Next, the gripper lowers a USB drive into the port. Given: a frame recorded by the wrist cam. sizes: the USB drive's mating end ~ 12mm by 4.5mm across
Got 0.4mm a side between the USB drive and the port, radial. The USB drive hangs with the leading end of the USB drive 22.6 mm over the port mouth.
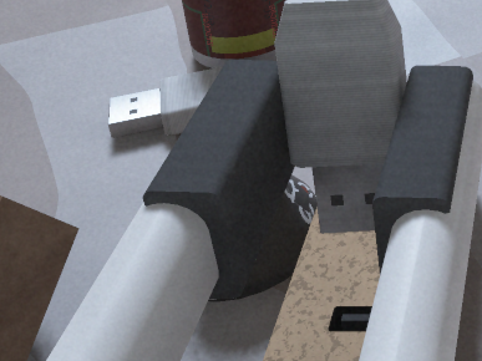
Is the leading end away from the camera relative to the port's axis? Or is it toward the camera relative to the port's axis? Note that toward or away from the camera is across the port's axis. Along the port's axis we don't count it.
toward

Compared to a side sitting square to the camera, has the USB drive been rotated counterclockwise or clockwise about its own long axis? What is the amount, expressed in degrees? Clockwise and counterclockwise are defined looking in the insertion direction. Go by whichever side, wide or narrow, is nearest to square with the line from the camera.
clockwise, 17 deg

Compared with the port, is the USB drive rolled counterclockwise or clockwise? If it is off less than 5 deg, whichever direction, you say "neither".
neither

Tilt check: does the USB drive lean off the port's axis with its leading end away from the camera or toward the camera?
toward

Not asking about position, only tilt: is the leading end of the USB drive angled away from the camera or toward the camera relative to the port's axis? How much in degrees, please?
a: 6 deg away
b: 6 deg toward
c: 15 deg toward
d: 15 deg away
c
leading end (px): (361, 225)
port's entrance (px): (368, 318)
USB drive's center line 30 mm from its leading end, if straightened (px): (345, 68)
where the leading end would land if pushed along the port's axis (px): (371, 324)
